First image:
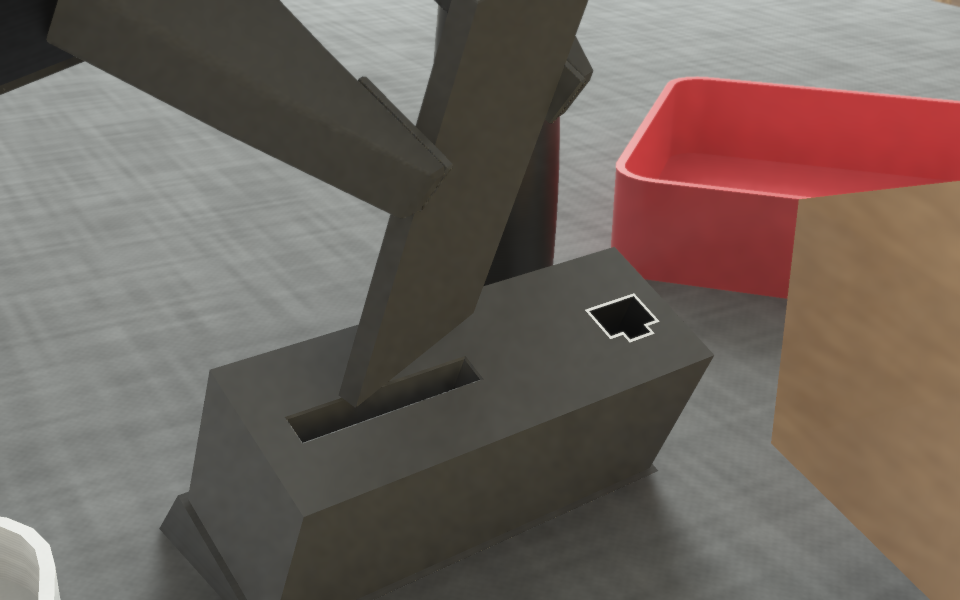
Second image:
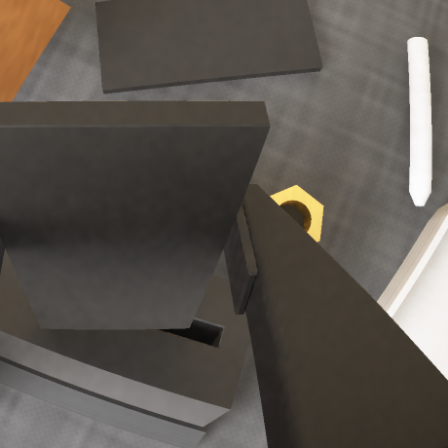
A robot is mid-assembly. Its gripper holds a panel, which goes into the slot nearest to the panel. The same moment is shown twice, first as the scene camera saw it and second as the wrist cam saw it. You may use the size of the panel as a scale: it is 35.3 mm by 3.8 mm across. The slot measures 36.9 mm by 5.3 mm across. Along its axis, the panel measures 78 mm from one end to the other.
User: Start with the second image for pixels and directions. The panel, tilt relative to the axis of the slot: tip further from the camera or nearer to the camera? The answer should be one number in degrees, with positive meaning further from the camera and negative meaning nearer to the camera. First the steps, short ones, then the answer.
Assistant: If it were straight, the panel would be seen about 18° from end-on
It's seen about 17° from end-on
Its back end leans 18 - 17 = 1° nearer to the camera, so its tip points further from the camera
Answer: 1
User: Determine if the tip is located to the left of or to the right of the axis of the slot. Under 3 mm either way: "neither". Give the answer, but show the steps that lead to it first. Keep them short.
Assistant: Tip at [115, 322], slot at [150, 315]
Gap along the axis ≈ 2.9 mm
Pushed straight in, it lands at [114, 326]
Its miss has a component of 32.6 px to the left
Scale that way ≈ 4.08 px/mm
Offset = 32.6 / 4.08 = 8.0 mm
Answer: Left
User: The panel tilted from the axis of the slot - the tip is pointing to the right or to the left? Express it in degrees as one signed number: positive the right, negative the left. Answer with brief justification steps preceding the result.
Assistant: Tip at [115, 322]
50 mm back along its center line: [114, 228]
If it were straight, that would be at [123, 226]
The difference has a component of 8.1 px to the left
At about 6.42 px/mm, that's 8.1 / 6.42 = 1.3 mm
Its back end leans asin(1.3 / 50) = 1° that way, so its tip points to the right
Answer: 1
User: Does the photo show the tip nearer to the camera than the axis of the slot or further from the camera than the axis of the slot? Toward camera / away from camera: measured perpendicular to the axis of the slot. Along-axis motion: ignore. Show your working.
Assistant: The second image: tip at [115, 322], slot at [150, 315]
The first image: tip at [409, 352], slot at [388, 397]
Let g be the gap along the axis, d the offset away from the second image's camera, and s the offset to the right in the second image
s ≈ -8.0 mm
In the second image it looks -3.8 mm out along the axis: 0.32 g + 0.94 d + 0.09 s = -3.8
In the first image it looks 8.7 mm out along the axis: 0.67 g - 0.43 d - 0.6 s = 8.7
Solving: g = 3.1 mm, d = -4.3 mm
Answer: Nearer
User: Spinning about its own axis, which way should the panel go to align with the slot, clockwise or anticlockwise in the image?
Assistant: It should go clockwise.
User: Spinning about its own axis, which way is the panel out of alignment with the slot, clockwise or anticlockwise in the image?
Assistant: It's out anticlockwise.
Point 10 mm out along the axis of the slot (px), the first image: [400, 359]
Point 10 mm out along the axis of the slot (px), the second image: [153, 301]
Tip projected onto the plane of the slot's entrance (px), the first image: [405, 363]
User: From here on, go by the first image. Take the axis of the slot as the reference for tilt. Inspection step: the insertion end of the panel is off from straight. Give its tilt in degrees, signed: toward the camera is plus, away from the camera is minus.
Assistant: 2°
